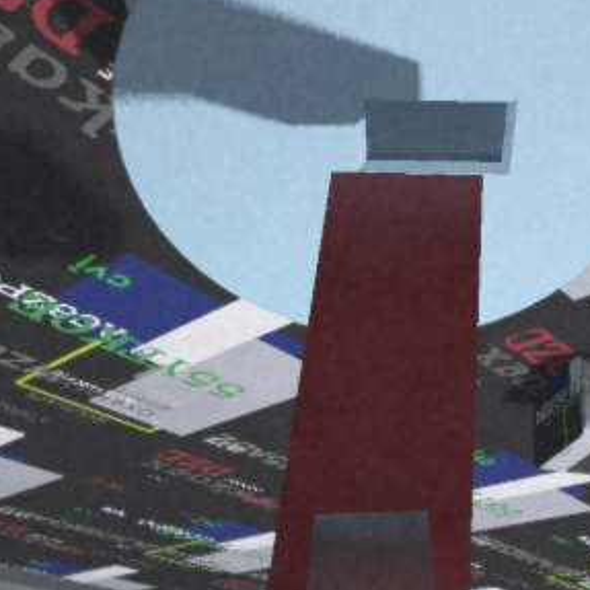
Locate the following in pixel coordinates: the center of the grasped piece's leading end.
(407, 199)
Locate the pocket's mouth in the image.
(434, 137)
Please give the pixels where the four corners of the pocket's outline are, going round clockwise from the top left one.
(363, 105), (508, 107), (501, 167), (365, 165)
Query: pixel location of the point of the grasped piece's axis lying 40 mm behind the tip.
(385, 442)
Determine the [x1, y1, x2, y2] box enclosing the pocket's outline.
[363, 105, 508, 167]
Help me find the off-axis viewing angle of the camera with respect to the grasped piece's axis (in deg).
45 deg
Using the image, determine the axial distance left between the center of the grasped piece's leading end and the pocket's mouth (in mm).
17.6 mm
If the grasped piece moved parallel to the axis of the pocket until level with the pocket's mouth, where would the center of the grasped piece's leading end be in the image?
(411, 124)
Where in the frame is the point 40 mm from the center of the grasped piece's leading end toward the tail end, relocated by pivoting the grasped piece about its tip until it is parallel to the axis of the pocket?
(396, 426)
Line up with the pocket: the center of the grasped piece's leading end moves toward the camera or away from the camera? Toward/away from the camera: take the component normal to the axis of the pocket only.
away
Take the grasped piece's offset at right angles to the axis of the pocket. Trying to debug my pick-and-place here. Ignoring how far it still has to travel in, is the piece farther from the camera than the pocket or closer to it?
Closer
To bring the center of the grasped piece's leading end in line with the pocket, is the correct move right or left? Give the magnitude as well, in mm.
right, 3.7 mm
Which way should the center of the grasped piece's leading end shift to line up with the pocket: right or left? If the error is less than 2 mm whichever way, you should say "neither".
right
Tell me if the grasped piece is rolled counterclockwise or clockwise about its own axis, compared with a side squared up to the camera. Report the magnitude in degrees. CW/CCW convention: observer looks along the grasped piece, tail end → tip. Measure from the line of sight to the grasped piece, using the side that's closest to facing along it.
counterclockwise, 5 deg
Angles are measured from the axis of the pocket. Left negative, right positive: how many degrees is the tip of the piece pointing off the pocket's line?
2°
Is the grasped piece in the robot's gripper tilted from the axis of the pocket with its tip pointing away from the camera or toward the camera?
toward
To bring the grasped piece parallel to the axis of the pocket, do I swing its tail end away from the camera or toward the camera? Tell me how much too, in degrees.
toward, 5 deg
